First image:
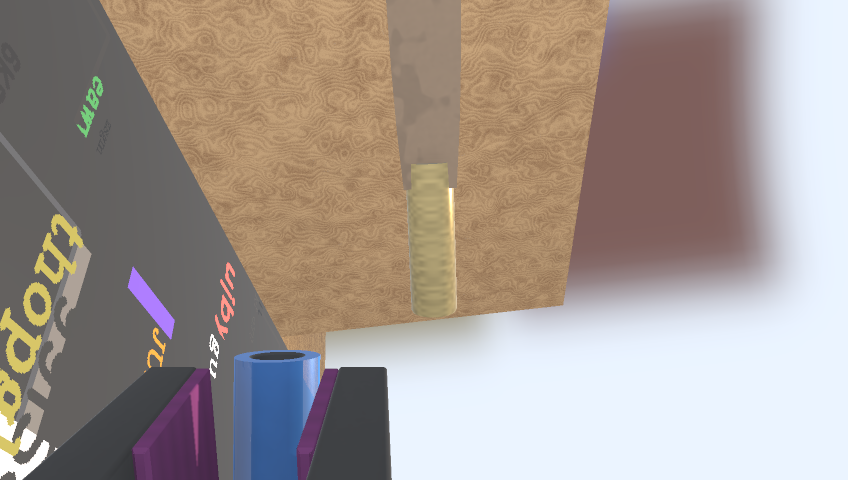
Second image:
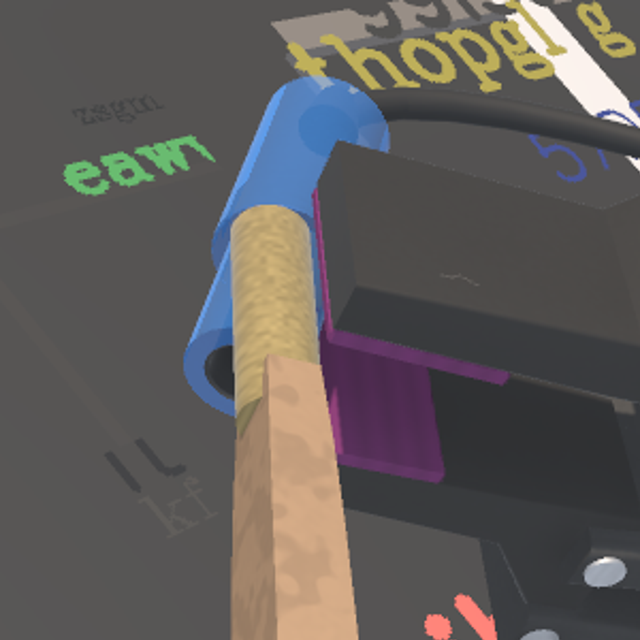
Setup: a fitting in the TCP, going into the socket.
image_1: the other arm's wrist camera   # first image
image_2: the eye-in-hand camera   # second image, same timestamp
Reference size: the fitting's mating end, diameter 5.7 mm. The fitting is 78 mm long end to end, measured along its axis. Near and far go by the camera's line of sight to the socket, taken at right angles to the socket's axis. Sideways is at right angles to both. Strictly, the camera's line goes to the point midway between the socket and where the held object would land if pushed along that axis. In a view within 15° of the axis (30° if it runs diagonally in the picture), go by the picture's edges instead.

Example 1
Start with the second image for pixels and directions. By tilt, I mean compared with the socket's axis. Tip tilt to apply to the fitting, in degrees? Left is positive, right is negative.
-15°
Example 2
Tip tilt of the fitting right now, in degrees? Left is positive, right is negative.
+15°
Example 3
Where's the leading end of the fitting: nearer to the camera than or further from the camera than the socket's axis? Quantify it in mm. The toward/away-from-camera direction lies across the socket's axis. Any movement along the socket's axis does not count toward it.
Nearer, 19.0 mm
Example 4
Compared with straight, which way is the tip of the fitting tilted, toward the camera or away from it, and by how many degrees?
Toward the camera, 3°
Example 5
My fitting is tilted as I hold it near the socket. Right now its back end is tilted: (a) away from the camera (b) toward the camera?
a
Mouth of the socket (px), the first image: (277, 355)
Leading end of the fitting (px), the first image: (434, 310)
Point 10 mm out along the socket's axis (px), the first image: (278, 272)
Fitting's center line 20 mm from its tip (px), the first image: (428, 148)
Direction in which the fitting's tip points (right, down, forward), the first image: [0.04, 0.97, 0.23]
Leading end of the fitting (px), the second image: (270, 232)
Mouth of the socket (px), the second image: (243, 374)
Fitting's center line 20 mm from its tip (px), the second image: (281, 439)
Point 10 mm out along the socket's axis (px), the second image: (216, 453)
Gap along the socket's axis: 5.2 mm
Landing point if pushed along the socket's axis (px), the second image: (284, 194)
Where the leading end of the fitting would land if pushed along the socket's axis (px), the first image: (434, 352)
